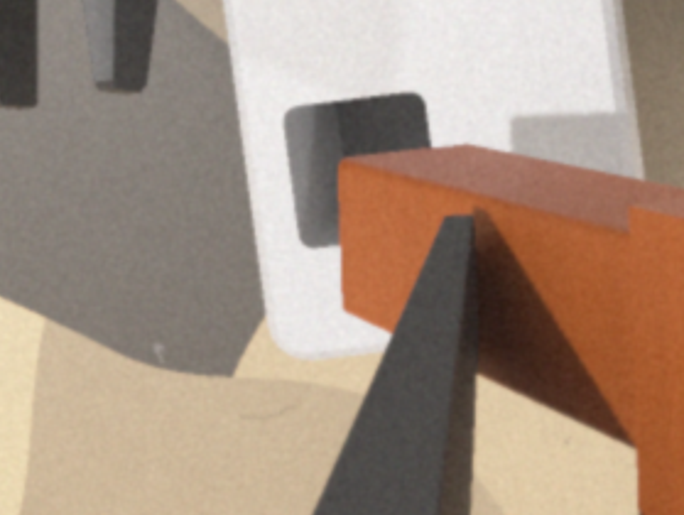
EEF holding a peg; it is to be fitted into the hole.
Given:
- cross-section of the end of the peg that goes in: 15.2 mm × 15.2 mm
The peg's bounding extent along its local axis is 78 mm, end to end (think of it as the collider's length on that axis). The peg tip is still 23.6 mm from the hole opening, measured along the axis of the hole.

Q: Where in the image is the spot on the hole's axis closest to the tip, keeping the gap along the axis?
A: [319, 218]
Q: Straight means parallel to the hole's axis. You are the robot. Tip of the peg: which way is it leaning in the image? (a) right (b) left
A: b
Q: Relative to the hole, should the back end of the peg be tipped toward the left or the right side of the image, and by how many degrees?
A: Toward the left side, 34.3 degrees
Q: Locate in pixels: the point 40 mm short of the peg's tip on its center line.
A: [636, 300]
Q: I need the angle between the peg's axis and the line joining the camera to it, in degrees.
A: 27.5°
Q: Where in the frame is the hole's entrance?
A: [361, 170]
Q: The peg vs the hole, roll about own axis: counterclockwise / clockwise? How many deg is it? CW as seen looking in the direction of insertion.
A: clockwise, 6.5°
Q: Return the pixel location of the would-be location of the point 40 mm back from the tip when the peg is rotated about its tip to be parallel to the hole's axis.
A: [328, 357]
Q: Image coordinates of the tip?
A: [409, 226]
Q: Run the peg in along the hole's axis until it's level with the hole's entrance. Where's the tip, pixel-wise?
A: [439, 177]
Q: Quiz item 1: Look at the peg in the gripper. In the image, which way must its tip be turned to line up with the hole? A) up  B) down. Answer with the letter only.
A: A
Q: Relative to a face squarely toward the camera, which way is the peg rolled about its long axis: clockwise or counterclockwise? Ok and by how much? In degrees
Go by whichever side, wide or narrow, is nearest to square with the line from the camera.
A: counterclockwise, 23.2°
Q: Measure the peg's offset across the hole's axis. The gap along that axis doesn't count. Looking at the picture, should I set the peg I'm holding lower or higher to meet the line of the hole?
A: higher
